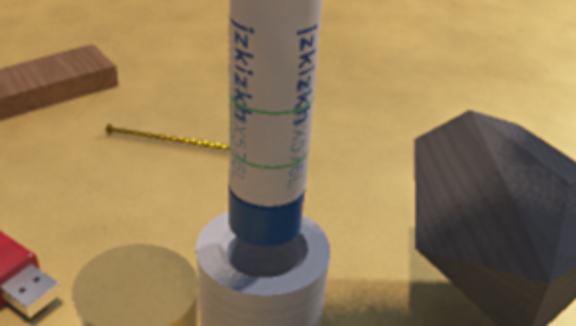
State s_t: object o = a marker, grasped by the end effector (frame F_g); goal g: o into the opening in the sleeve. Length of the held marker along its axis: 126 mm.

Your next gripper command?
It's lined up and straight, so slide it straight in.
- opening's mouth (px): (263, 246)
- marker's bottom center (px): (264, 224)
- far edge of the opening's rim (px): (264, 223)
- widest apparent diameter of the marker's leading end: 65 px
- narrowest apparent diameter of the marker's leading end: 42 px
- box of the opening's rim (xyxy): [226, 223, 300, 272]
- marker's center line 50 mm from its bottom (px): (274, 20)
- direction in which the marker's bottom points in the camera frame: [0.01, 0.78, 0.62]
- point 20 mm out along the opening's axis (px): (266, 177)
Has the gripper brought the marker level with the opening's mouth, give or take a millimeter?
no
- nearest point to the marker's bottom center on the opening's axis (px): (264, 224)
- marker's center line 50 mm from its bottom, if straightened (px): (271, 18)
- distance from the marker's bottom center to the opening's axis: 0.1 mm
